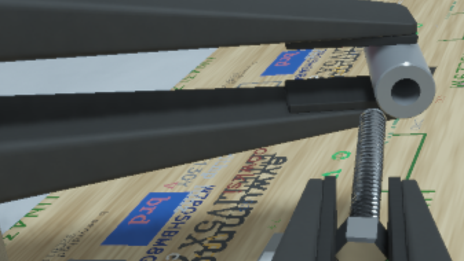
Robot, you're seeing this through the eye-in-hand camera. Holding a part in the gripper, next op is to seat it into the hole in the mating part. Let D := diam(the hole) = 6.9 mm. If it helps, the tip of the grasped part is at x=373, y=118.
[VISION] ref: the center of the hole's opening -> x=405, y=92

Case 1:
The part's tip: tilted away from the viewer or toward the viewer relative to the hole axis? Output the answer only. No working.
toward
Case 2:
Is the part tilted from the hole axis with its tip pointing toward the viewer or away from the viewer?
toward
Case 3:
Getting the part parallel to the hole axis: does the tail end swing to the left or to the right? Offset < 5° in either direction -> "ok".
right
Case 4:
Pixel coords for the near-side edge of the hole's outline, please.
x=402, y=78
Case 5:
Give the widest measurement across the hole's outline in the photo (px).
30 px
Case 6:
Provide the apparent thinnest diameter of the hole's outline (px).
27 px
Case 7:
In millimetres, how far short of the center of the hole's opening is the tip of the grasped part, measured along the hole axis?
11.5 mm
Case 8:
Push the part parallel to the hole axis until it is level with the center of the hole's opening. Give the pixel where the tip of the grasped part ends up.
x=367, y=96
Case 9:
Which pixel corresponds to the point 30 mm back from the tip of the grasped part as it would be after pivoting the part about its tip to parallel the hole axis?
x=389, y=188
